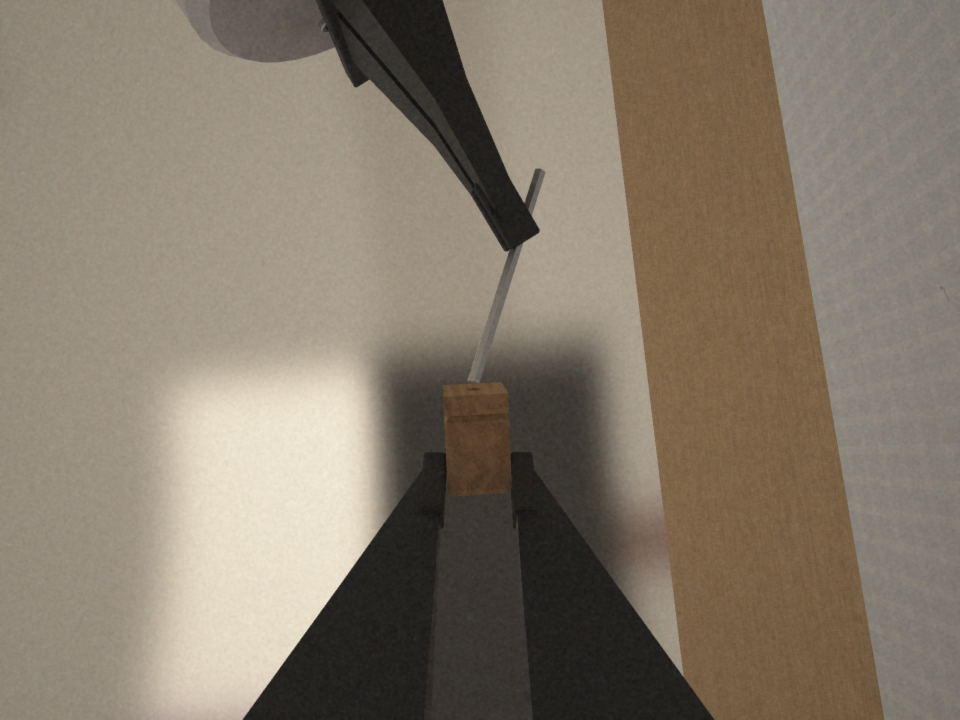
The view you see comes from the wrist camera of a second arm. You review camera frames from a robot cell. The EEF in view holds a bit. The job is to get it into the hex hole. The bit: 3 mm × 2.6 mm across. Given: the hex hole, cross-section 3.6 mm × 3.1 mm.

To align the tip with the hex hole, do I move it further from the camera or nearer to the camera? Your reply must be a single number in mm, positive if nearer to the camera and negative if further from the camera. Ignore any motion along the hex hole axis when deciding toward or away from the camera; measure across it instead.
-8.2

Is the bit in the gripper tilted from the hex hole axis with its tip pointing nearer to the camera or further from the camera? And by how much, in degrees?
nearer, 20.9°

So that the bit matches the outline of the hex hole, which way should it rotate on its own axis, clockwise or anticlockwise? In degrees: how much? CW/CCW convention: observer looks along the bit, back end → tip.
Can't tell exactly from this view: somewhere between 7.0° clockwise and 28.0° anticlockwise. I'd look again from closer, or from another side.

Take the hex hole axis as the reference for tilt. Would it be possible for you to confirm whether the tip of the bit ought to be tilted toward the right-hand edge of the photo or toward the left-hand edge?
It ought to be tilted toward the right-hand edge.
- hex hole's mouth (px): (473, 388)
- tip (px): (473, 382)
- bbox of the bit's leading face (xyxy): [467, 380, 478, 384]
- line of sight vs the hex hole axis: 79.7°
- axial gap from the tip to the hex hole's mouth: 2.9 mm
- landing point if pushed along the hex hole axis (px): (473, 395)
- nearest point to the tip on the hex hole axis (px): (473, 376)
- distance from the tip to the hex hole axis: 8.2 mm
